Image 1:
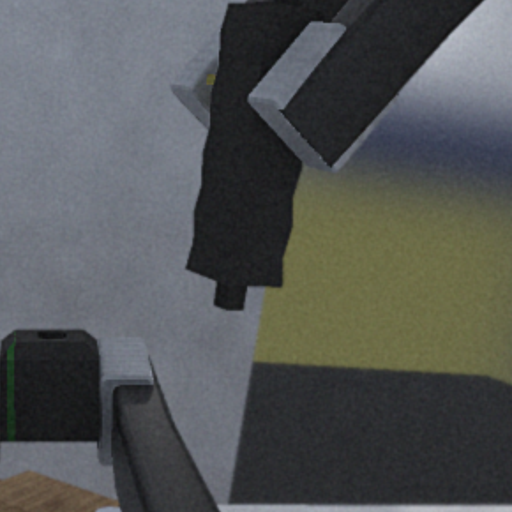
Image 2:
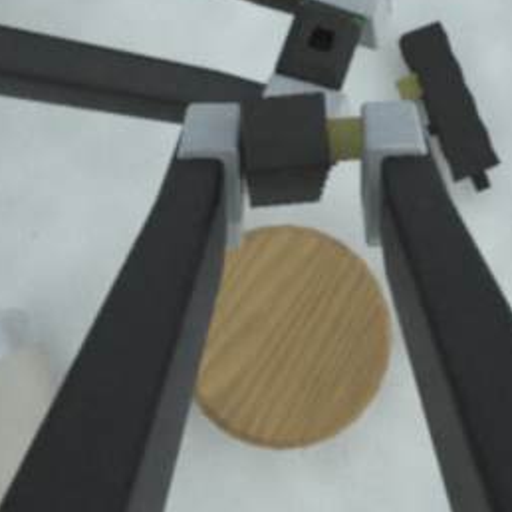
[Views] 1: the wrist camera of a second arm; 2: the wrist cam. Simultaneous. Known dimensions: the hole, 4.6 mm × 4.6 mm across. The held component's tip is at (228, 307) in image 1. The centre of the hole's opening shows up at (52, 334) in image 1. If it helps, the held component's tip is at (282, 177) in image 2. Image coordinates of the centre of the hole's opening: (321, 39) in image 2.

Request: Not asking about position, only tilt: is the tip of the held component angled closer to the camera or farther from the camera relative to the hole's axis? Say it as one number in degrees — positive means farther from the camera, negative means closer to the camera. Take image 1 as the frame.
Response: -1
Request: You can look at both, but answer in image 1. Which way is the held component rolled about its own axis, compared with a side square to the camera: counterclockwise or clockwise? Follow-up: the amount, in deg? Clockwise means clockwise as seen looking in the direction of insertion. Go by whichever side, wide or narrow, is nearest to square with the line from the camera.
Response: Can't tell exactly from this view: probably between 28 degrees counterclockwise and 62 degrees counterclockwise. I'd look again from closer, or from another side.
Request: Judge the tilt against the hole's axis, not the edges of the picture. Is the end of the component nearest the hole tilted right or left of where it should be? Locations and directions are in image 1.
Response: left
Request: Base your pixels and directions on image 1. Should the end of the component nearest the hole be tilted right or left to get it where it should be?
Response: right
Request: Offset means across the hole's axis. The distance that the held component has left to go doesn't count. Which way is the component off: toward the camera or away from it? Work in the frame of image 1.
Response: Away from the camera, 4.8 mm.
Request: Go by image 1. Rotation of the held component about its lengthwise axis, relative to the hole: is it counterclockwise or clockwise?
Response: counterclockwise
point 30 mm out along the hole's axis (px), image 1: (52, 150)
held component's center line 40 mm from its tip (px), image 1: (266, 62)
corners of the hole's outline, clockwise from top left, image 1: (38, 331), (65, 331), (66, 338), (38, 338)
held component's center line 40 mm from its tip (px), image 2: (285, 140)
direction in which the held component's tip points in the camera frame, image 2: [-0.03, 0.26, 0.97]
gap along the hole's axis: 4.0 mm
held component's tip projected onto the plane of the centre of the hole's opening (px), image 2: (281, 183)
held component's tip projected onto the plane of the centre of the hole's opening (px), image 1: (227, 331)
